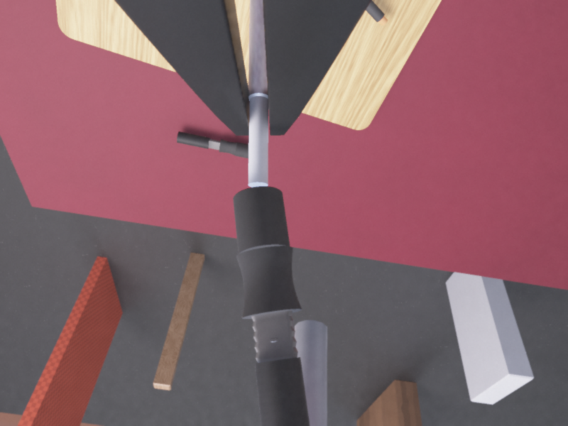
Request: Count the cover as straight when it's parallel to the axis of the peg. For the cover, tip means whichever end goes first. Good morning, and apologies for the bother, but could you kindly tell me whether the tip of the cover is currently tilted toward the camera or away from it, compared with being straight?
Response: Away

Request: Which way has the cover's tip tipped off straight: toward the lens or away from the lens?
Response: Away from the lens, by 8°.

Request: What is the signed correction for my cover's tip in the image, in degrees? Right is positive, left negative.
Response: 7°

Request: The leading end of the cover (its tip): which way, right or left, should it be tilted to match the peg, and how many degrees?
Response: Right, 7°

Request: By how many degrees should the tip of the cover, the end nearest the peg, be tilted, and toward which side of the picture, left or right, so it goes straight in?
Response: 7° to the right
